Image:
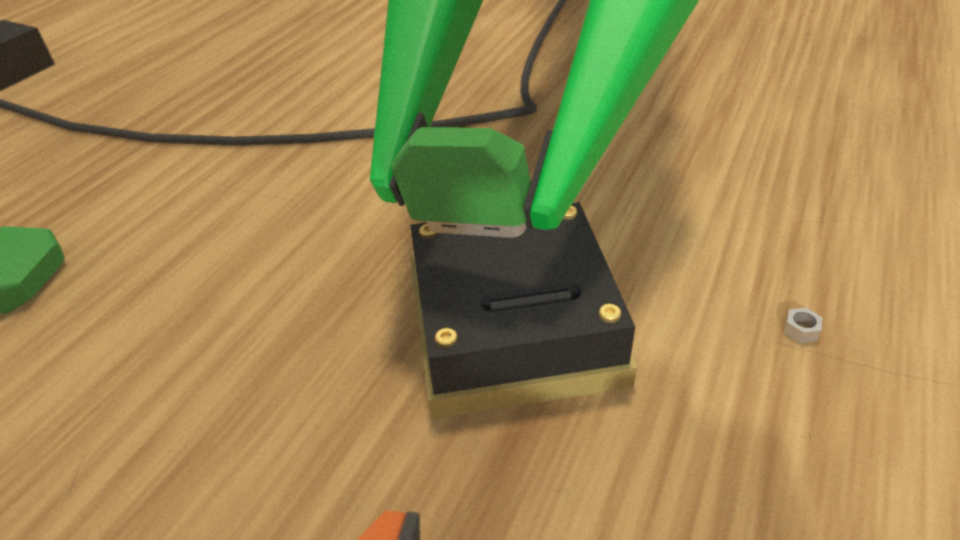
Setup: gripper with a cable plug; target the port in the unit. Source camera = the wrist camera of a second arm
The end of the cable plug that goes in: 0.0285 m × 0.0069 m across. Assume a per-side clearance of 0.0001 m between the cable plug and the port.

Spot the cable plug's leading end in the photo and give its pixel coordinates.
(476, 227)
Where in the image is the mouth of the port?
(530, 297)
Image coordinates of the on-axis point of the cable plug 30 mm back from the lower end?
(450, 137)
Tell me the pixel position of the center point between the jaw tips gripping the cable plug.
(460, 207)
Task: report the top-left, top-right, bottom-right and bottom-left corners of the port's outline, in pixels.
(478, 295), (577, 281), (583, 298), (483, 313)
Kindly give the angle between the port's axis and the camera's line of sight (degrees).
45°
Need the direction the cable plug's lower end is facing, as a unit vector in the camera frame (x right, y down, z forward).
[0.20, 0.70, 0.69]
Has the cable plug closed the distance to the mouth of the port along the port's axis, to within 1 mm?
no
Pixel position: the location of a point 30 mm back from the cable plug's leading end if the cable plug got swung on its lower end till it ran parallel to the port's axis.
(470, 133)
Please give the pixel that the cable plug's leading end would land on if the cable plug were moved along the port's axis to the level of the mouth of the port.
(479, 271)
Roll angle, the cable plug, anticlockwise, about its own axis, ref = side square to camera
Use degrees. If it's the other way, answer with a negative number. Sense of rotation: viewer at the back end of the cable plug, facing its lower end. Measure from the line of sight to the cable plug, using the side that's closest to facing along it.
-29
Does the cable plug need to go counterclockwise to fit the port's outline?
Yes
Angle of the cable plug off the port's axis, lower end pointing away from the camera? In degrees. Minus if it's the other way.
2
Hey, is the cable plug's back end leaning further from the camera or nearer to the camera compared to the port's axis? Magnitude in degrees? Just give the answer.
nearer, 2°
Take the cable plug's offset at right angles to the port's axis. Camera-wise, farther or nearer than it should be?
Farther
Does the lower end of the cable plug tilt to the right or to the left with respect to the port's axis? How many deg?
right, 9°
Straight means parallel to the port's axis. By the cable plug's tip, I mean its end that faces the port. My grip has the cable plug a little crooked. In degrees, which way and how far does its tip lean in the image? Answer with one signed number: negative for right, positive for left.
-9°
